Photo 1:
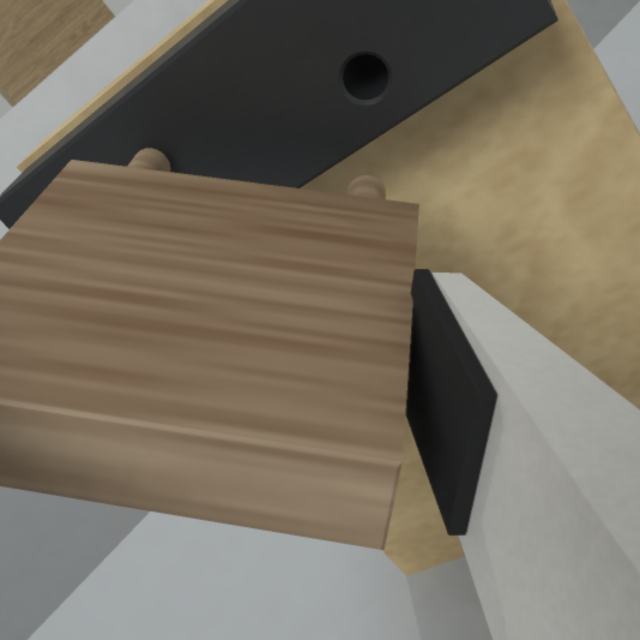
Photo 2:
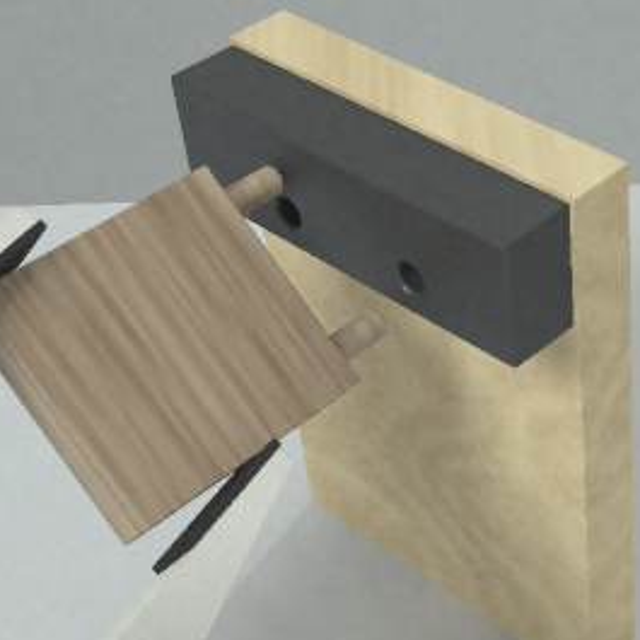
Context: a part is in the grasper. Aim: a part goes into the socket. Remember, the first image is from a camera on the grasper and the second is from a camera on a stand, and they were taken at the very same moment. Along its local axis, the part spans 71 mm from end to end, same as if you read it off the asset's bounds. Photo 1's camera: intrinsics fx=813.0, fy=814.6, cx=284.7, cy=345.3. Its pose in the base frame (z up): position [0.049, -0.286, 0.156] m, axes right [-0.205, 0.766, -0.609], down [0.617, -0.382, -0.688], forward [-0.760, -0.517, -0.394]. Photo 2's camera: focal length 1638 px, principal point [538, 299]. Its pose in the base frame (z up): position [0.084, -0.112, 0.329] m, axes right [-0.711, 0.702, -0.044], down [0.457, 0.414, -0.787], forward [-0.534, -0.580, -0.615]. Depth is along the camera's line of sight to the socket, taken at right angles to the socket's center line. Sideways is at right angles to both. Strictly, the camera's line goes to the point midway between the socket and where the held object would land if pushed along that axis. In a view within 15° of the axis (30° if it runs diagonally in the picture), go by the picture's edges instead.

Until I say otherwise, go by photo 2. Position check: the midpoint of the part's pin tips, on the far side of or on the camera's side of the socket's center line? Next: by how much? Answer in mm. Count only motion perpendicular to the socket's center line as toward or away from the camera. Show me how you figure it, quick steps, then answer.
Photo 2: tip at [326, 250], socket at [347, 245]
Photo 1: tip at [258, 178], socket at [273, 142]
Let g be the gap along the axis, d the offset away from photo 2's camera, and s the offset downward in photo 2
s ≈ -1.4 mm
In photo 2 it looks 4.2 mm out along the axis: 0.87 g + 0.5 d = 4.2
In photo 1 it looks 6.6 mm out along the axis: 0.42 g + 0.89 d - 0.2 s = 6.6
Solving: g = 1.0 mm, d = 6.6 mm
=> Far side, 6.6 mm
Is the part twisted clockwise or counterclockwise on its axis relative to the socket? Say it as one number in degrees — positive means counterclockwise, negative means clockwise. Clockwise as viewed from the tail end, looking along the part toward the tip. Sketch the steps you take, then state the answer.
Across its tip, its midline runs from [266, 166] to [387, 334]
Matched to the socket, that would run from [259, 213] to [398, 289]
So it's rolled about 41° clockwise
=> -41
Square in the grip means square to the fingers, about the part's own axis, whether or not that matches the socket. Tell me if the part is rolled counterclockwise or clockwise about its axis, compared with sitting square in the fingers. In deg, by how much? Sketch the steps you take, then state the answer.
Across its tip, its midline runs from [266, 166] to [387, 334]
Square in the fingers, that would run from [267, 165] to [386, 334]
So it's rolled about 1° counterclockwise
=> Counterclockwise, 1°
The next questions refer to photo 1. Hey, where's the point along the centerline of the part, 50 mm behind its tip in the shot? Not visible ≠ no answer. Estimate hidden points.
[185, 349]
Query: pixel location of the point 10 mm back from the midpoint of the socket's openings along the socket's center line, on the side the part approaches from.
[262, 167]
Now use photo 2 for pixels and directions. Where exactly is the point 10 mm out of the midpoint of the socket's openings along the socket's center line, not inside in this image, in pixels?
[311, 267]
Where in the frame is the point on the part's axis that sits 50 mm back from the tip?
[138, 367]
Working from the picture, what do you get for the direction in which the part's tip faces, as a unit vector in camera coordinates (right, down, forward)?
[0.67, -0.48, 0.57]
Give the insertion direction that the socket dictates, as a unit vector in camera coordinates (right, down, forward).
[0.67, -0.48, 0.57]
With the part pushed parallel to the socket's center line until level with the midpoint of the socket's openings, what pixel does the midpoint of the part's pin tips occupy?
[330, 247]
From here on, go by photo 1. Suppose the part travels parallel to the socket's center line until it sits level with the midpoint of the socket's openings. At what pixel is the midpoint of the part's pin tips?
[259, 175]
